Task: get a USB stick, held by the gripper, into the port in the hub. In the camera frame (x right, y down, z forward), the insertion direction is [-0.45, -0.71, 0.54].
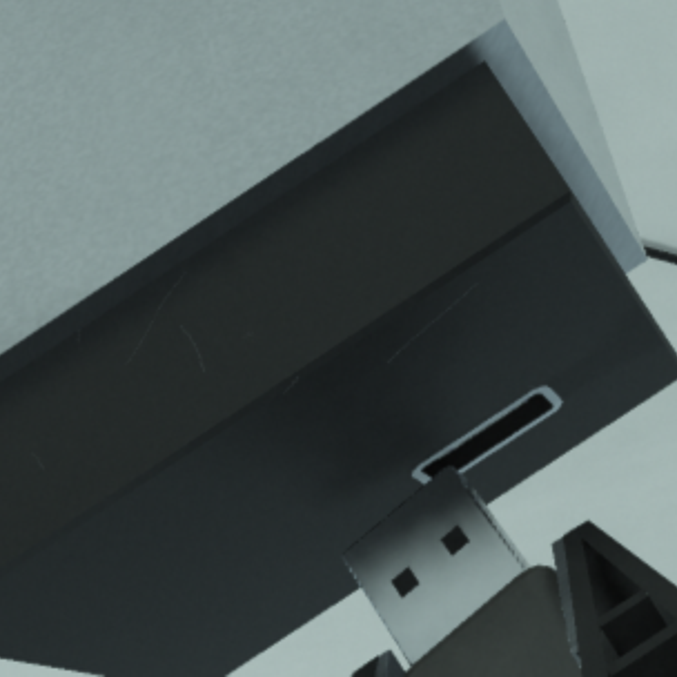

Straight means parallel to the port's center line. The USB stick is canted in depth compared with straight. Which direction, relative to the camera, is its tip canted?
Away from the camera
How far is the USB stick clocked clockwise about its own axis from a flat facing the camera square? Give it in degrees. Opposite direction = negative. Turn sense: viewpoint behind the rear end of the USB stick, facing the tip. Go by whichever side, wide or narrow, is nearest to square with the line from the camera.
-9
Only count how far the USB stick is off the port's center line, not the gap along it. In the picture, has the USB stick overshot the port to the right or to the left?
It has overshot to the left.
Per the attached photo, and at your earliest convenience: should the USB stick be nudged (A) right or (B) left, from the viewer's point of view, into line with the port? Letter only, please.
A
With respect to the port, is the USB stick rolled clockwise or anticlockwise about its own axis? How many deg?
clockwise, 2 degrees
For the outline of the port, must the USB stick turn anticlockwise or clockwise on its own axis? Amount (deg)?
anticlockwise, 2 degrees
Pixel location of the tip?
[403, 514]
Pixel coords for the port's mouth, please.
[488, 437]
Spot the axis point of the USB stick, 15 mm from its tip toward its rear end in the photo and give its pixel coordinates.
[501, 659]
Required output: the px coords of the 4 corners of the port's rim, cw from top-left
[418, 469], [539, 390], [555, 406], [439, 482]
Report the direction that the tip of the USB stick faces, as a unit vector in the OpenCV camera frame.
[-0.57, -0.62, 0.54]
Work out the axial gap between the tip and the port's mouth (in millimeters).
3 mm
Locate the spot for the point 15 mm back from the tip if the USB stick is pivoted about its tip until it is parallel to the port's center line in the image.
[480, 675]
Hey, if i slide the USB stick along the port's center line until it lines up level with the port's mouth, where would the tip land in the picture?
[390, 487]
